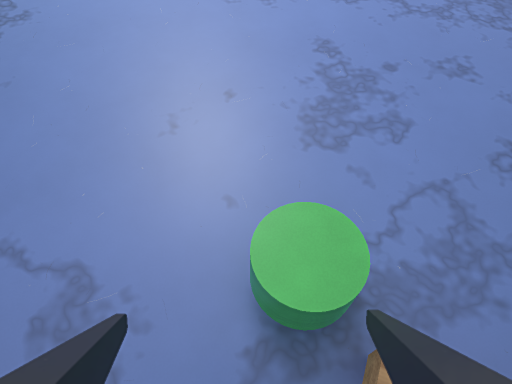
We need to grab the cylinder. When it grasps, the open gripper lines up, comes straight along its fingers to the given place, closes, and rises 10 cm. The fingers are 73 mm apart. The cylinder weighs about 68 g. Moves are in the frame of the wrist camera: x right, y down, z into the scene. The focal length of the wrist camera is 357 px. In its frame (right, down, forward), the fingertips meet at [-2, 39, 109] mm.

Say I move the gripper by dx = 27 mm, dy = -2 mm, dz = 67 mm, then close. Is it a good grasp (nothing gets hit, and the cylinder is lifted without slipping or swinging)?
Yes.

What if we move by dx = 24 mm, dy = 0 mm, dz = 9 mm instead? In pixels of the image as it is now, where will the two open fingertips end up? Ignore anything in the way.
[209, 311] and [429, 307]

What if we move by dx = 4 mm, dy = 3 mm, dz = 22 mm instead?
[160, 306] and [358, 303]
